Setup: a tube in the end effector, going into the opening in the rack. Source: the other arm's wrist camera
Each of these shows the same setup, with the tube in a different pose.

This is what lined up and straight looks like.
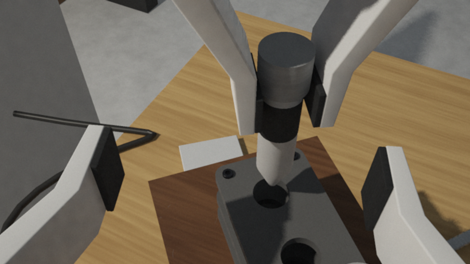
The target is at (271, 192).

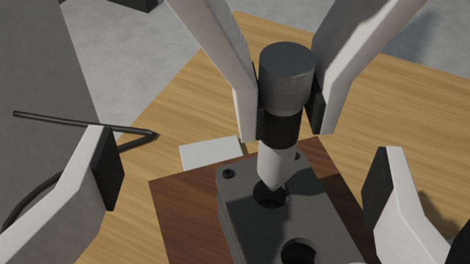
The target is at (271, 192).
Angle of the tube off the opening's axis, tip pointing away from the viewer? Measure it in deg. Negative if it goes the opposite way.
-0.2
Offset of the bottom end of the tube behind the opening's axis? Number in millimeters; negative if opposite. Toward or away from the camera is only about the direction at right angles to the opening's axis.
0.2
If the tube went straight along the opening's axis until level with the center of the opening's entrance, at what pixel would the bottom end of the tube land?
(272, 192)

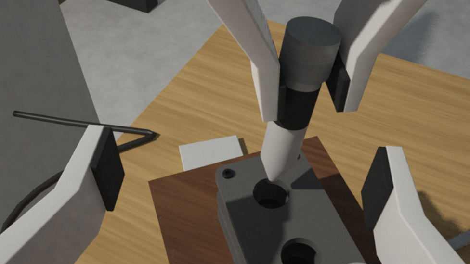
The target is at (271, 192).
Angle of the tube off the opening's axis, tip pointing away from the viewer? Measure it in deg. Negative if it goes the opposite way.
-6.1
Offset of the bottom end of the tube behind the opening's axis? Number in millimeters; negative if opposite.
0.0
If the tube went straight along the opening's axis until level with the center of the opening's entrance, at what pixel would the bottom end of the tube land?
(271, 192)

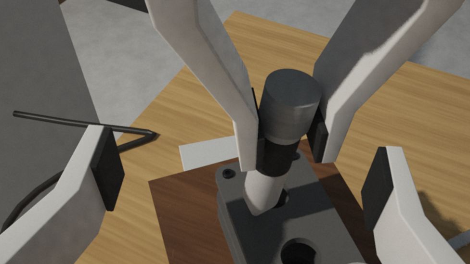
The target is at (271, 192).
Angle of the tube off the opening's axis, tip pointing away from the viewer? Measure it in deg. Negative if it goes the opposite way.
-2.0
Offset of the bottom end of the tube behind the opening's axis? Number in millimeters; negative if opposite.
-11.0
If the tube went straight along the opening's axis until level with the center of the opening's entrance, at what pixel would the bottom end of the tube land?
(255, 213)

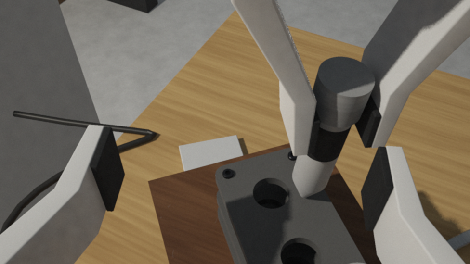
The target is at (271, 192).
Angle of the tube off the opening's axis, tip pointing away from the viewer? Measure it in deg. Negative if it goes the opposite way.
2.0
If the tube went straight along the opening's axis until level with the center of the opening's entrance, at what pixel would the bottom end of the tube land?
(303, 197)

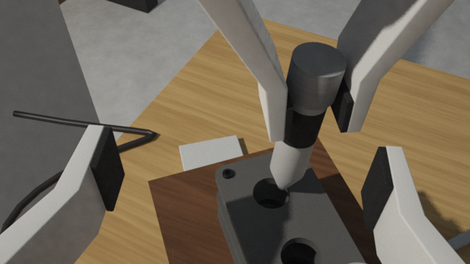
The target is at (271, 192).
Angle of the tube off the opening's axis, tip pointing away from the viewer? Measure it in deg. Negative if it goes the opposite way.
-1.3
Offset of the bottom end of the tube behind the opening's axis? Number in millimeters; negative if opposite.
2.2
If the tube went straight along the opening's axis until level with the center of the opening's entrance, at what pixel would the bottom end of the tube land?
(281, 189)

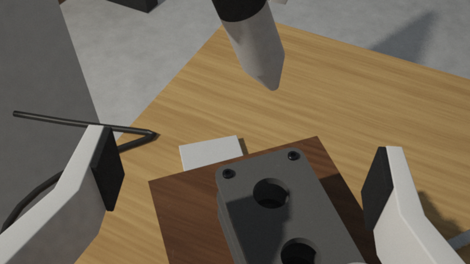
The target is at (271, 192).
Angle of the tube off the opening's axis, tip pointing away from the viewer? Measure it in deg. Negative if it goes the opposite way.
4.4
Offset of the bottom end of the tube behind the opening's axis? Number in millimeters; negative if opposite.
4.7
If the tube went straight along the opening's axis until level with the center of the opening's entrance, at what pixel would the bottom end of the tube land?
(265, 183)
